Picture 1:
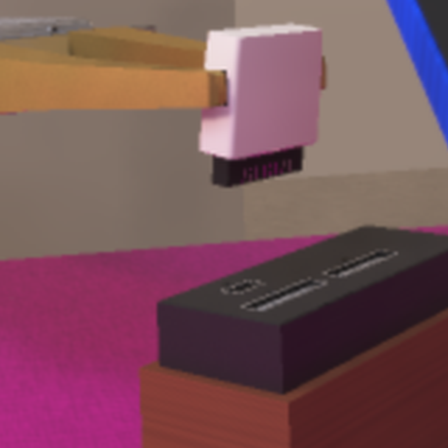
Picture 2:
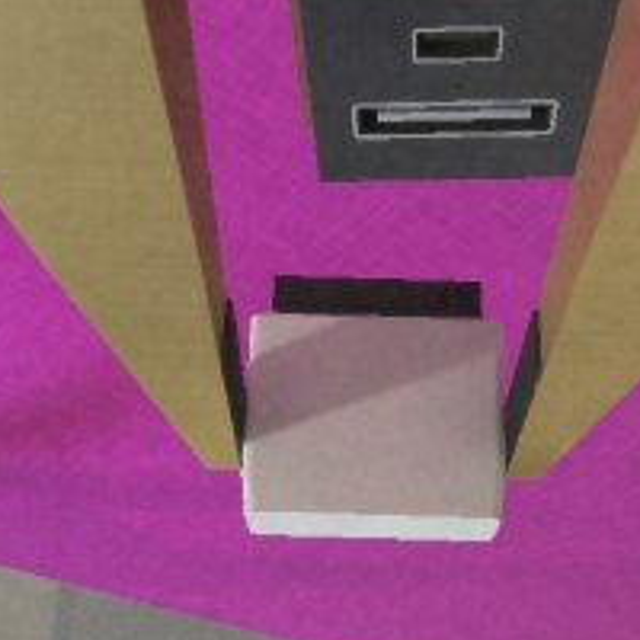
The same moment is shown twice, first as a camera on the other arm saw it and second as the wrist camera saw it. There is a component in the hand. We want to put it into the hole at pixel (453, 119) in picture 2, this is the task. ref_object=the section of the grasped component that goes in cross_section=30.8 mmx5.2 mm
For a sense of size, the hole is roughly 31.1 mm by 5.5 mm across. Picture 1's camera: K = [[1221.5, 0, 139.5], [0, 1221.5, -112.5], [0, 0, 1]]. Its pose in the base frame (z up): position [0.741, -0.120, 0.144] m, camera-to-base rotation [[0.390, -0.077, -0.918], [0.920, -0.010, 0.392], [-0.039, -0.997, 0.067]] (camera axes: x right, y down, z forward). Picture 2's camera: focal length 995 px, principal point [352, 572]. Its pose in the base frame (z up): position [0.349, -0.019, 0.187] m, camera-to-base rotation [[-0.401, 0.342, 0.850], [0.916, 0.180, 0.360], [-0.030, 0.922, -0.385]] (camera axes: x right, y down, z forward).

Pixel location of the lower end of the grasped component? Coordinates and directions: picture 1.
[258, 177]
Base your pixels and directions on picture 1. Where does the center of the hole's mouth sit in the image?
[286, 294]
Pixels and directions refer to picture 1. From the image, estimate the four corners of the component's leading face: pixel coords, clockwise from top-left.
[211, 183], [286, 166], [302, 171], [227, 188]
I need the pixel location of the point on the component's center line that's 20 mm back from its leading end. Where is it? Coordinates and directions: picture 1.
[262, 99]
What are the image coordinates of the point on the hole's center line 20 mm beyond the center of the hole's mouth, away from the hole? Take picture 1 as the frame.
[282, 217]
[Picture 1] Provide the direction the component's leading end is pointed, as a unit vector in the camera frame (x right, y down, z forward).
[-0.06, 1.00, 0.02]
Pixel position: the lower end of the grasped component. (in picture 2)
[377, 286]
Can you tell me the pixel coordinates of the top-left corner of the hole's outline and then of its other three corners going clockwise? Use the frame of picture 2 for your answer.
[356, 107], [553, 103], [549, 130], [358, 135]
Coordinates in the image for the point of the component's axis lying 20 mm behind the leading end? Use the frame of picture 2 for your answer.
[374, 409]
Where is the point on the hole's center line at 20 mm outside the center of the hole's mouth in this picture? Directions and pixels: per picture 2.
[454, 216]
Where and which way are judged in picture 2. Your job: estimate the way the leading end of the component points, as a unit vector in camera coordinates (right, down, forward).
[0.03, -0.97, 0.26]
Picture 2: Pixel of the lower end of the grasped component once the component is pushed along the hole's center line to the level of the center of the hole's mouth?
[381, 126]
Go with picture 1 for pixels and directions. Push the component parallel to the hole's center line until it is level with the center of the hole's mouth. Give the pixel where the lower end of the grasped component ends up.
[264, 305]
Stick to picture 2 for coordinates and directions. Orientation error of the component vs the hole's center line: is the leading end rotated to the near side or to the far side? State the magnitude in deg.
8° to the near side
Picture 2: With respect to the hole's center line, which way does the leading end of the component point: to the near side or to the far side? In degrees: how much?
8° to the near side
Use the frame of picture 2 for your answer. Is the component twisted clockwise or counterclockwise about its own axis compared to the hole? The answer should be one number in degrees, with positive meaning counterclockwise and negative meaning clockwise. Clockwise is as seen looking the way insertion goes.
-4
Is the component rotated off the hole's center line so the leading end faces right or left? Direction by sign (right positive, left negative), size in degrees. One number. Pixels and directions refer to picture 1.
-6
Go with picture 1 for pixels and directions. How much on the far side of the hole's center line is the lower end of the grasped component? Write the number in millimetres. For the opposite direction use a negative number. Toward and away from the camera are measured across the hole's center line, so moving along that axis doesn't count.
-10
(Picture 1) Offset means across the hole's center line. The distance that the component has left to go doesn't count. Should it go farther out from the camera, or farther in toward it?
Farther out from the camera, 10 mm.
